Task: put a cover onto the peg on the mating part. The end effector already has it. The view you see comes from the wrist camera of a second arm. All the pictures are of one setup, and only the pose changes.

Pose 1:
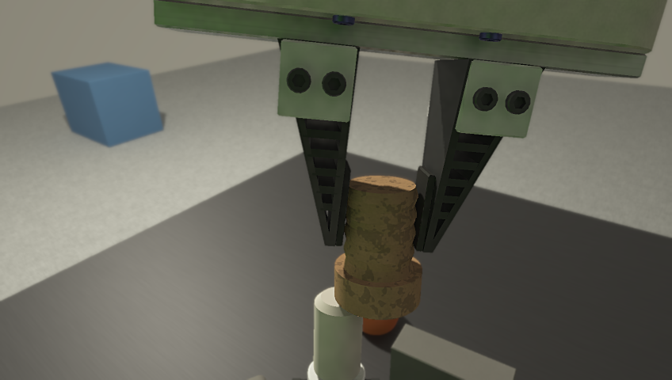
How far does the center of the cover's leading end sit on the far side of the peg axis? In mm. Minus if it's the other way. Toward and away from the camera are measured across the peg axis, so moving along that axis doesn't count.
-1.2
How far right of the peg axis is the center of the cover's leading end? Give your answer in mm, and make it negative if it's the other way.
11.7
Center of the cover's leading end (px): (376, 295)
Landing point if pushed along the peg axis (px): (376, 301)
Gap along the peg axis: 1.9 mm

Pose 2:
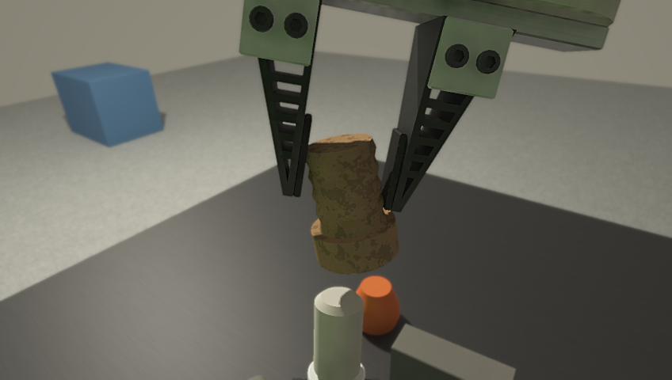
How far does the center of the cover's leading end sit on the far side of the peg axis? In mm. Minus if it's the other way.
5.1
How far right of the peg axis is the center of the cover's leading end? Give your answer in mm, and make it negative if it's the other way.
5.2
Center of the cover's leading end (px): (357, 251)
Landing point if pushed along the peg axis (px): (355, 288)
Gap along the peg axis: 13.4 mm

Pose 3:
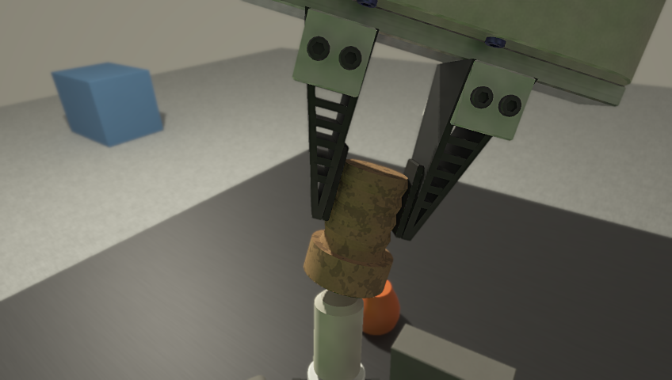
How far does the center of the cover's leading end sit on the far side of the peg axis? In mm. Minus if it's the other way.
2.3
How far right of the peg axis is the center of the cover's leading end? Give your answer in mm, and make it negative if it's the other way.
1.1
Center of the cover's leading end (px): (343, 276)
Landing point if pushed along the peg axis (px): (343, 292)
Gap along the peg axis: 5.9 mm

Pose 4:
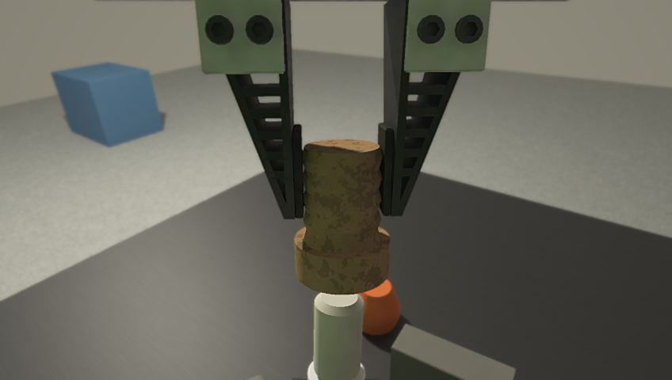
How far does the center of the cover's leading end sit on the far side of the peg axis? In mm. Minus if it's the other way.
-9.3
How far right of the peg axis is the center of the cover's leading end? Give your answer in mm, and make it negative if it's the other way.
0.6
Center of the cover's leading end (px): (342, 270)
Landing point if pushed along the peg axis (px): (340, 313)
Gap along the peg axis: 14.1 mm

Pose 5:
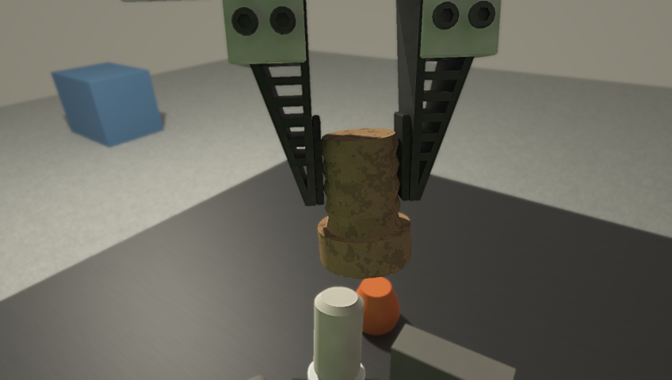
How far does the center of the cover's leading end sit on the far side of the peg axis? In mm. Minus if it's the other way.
-4.7
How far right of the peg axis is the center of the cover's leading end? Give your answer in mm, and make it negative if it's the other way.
7.4
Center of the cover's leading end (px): (365, 256)
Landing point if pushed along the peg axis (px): (362, 306)
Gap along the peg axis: 16.7 mm

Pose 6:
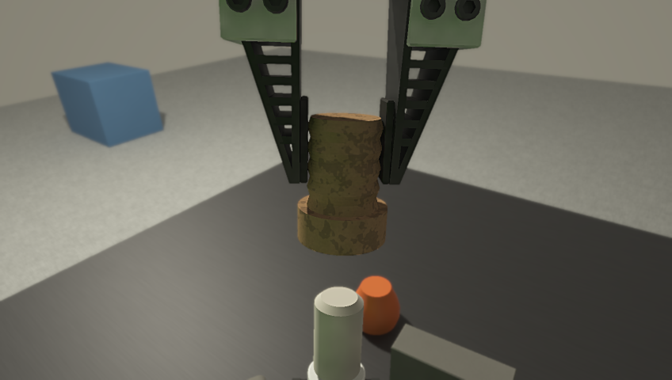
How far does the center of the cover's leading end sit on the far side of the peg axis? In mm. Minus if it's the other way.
0.0
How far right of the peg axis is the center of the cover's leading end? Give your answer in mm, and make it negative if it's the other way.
0.0
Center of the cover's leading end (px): (341, 236)
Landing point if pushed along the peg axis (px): (339, 296)
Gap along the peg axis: 20.5 mm

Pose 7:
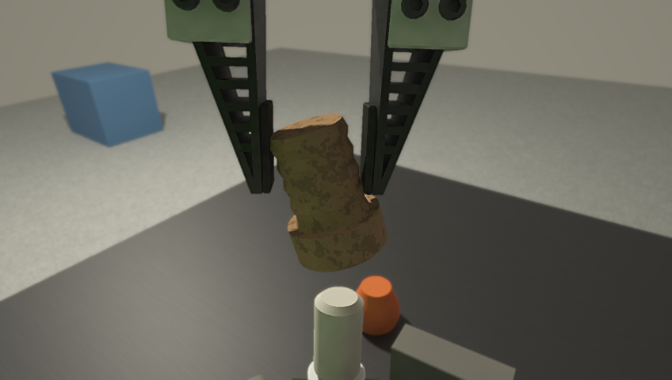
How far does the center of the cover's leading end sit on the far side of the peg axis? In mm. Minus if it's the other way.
-6.0
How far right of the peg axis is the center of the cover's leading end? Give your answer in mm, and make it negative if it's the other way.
0.4
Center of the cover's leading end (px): (342, 245)
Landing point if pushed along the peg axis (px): (340, 307)
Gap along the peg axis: 20.5 mm

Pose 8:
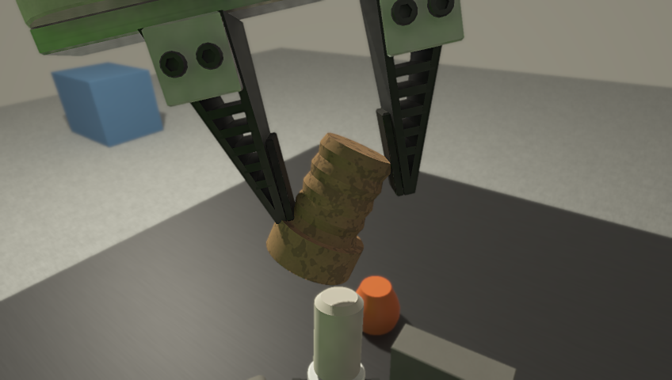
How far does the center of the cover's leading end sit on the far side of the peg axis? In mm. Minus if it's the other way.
-4.8
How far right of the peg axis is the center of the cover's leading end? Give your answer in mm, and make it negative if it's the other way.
-9.7
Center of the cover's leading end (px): (308, 258)
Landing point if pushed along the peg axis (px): (307, 304)
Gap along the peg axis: 15.4 mm
